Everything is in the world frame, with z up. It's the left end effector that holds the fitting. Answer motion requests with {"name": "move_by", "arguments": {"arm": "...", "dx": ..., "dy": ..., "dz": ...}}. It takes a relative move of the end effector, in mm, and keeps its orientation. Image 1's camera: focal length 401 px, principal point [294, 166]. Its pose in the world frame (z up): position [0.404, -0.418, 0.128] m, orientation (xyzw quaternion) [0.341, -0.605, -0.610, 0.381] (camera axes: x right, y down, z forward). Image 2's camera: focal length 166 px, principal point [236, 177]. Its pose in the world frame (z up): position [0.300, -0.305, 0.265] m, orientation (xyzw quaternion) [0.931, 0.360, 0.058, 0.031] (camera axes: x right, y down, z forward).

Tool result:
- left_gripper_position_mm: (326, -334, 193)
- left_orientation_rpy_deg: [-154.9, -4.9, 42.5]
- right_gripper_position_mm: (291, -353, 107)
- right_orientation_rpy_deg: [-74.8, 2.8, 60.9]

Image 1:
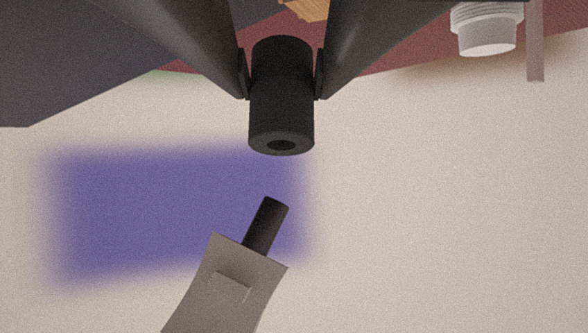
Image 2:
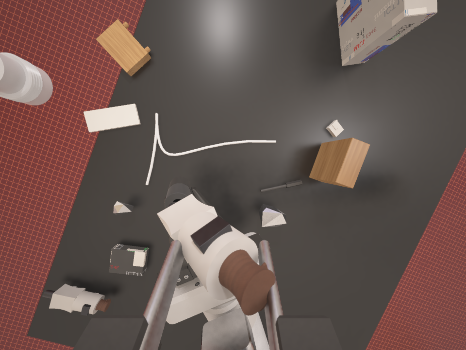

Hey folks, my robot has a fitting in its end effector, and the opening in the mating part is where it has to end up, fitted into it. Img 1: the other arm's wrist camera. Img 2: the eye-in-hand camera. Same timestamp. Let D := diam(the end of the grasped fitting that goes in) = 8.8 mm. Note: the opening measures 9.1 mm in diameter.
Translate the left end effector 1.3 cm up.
{"name": "move_by", "arguments": {"arm": "left", "dx": 0, "dy": 0, "dz": 13}}
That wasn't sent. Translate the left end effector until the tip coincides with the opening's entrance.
{"name": "move_by", "arguments": {"arm": "left", "dx": 0, "dy": -2, "dz": -18}}
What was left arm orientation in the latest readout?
[-154.9, -4.9, 42.5]
